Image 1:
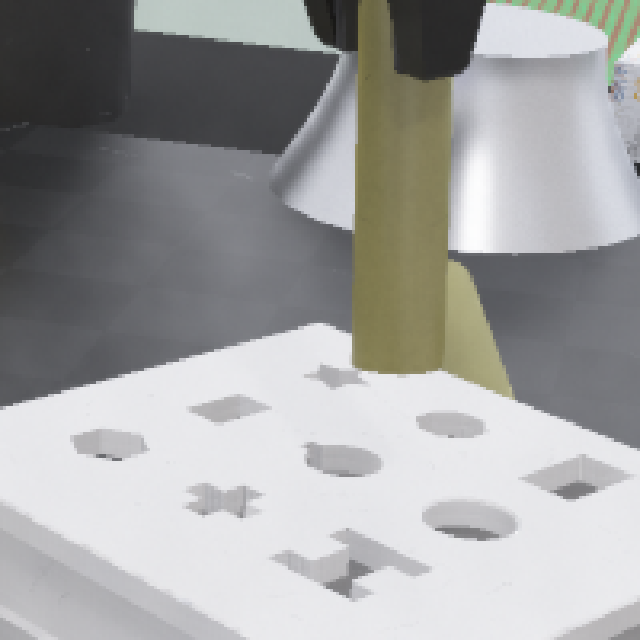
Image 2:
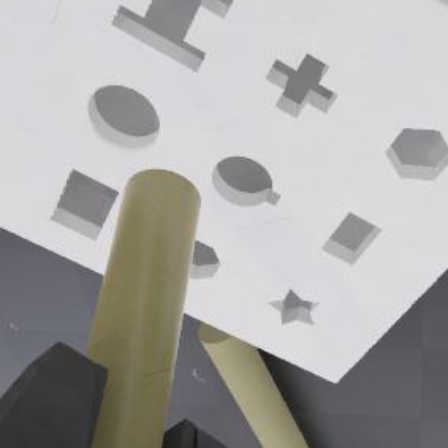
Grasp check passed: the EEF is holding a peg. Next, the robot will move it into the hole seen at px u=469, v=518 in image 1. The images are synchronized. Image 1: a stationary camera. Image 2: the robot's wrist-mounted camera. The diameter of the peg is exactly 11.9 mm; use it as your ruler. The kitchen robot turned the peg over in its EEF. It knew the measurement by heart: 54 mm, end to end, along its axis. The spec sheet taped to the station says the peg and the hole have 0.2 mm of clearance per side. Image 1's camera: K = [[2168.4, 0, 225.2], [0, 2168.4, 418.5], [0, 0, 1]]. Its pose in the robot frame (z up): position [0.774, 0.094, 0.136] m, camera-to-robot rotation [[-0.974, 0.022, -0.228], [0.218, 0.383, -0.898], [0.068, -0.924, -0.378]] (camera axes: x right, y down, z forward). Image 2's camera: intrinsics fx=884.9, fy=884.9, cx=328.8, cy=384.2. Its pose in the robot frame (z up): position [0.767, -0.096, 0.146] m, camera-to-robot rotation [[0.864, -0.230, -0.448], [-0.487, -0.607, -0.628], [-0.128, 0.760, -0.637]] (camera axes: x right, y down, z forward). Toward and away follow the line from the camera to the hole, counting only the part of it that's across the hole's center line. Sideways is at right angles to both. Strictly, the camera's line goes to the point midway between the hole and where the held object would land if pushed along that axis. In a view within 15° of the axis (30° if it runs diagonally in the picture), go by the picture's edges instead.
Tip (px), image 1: (397, 363)
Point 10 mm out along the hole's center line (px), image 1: (478, 447)
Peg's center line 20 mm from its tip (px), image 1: (401, 208)
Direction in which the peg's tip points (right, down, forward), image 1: [-0.01, 0.96, 0.26]
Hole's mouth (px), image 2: (123, 119)
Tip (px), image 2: (162, 197)
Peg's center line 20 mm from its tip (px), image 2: (143, 297)
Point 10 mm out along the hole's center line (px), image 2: (106, 154)
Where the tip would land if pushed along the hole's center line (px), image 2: (191, 126)
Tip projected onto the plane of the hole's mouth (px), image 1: (383, 500)

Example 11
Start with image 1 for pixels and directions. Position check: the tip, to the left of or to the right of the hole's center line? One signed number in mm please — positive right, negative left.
-11

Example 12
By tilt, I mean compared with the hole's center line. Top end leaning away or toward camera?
away

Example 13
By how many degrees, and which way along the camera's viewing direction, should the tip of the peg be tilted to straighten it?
7° away from the camera

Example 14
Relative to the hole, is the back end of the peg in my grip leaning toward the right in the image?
No

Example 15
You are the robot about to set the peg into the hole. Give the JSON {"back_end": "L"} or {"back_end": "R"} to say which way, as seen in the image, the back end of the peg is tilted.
{"back_end": "L"}
